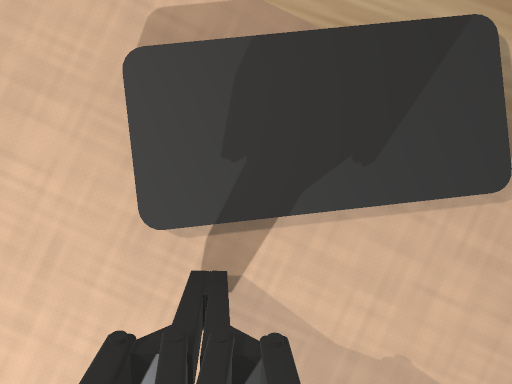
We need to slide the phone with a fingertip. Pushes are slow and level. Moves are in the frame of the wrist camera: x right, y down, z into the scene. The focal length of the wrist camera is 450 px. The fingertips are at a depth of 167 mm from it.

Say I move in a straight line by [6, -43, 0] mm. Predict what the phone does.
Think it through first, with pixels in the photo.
The push goes from [209, 287] to [224, 171].
In the photo, it goes mostly up.
The center of mass is at [318, 122].
The push's line passes left of the center of mass.
Pushing up, left of the center of mass, turns it clockwise.
Answer: It slides, and turns clockwise by about 15° (seen from above).

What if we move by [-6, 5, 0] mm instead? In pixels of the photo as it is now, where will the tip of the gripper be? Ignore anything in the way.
[194, 301]
